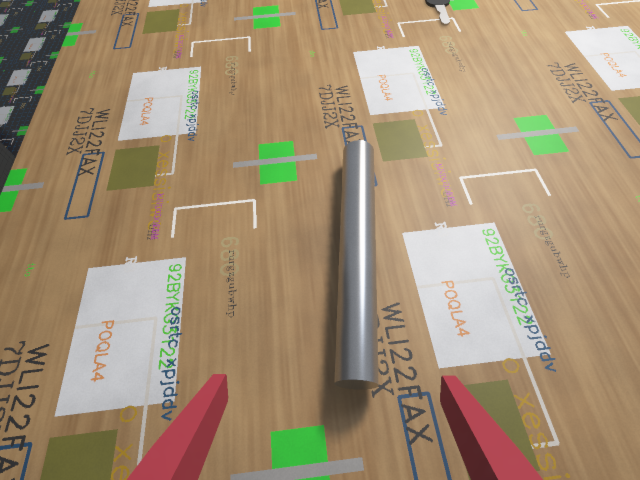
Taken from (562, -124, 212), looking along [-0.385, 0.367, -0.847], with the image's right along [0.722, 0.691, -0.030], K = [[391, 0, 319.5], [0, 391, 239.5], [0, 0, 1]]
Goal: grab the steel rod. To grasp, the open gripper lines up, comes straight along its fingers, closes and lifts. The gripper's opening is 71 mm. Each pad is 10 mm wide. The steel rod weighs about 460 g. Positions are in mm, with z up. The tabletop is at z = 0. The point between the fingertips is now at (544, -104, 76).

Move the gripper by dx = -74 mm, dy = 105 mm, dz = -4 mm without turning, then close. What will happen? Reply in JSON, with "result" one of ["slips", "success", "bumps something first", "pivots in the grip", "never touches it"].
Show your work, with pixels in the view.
Open fingertips: (296, 130) and (434, 128)
Their height above the table: 71 mm
Way in: clear.
Between the pads: nothing. They close 65 mm to the side of it.
Answer: {"result": "never touches it"}

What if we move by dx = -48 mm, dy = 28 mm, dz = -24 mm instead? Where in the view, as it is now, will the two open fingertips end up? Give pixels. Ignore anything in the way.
(220, 275) and (374, 275)

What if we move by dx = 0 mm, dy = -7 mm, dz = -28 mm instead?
(231, 414) and (413, 416)
